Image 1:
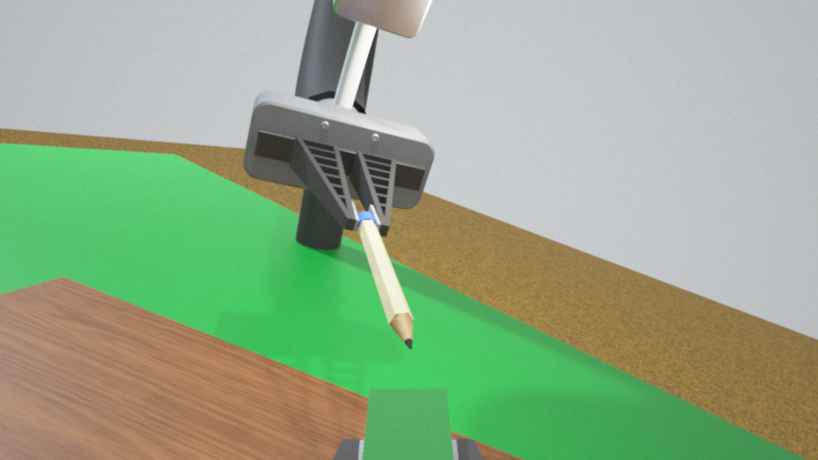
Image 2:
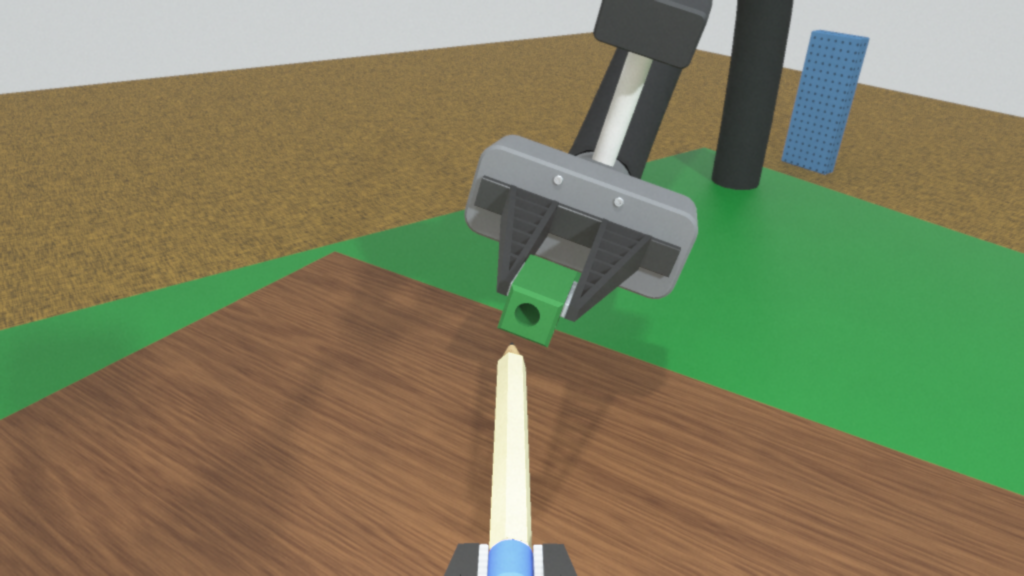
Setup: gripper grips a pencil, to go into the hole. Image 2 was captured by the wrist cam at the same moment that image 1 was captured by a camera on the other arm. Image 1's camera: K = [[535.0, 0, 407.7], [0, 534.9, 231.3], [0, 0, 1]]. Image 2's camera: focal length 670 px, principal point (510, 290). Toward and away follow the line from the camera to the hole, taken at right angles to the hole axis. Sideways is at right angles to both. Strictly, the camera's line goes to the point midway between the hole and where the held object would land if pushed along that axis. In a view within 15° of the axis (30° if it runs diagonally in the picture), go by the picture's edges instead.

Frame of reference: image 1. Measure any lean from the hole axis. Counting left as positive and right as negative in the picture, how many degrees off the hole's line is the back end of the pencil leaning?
13°
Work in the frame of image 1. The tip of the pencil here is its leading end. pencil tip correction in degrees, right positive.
-13
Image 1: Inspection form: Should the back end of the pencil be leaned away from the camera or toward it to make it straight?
The back end should be leaned 4° away from the camera.
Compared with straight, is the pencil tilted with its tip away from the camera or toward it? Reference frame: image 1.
It's tilted with its tip away from the camera.
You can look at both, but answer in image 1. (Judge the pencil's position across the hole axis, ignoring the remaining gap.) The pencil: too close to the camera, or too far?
Too close
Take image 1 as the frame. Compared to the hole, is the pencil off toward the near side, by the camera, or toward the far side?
Toward the near side, 1.9 mm.
